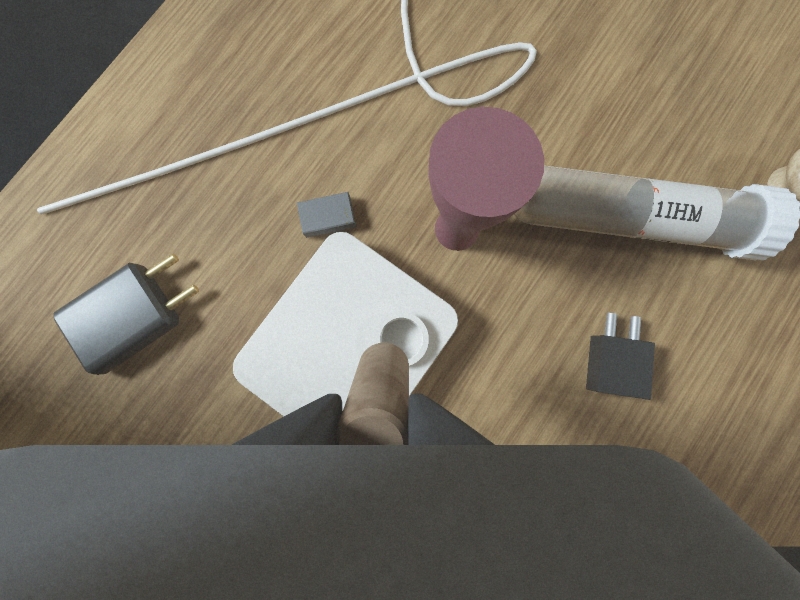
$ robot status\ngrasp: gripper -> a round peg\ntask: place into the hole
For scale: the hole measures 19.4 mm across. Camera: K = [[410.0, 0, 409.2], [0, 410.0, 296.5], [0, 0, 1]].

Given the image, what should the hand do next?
Swing the round peg's tail end 19° up in the image, pivoting on its bottom. Shift the round peg 5.4 mm right and 9.6 mm up in the image. Then push it straight in.
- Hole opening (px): (401, 339)
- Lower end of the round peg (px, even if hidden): (384, 365)
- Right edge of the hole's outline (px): (422, 339)
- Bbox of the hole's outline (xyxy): [379, 317, 422, 360]
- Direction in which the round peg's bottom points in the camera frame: [0.00, -0.21, 0.98]
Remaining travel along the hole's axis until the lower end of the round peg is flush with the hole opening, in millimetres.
Hard to tell when looking along the axis: about 30 to 49 mm. A side view would help.
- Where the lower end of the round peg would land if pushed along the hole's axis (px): (389, 360)
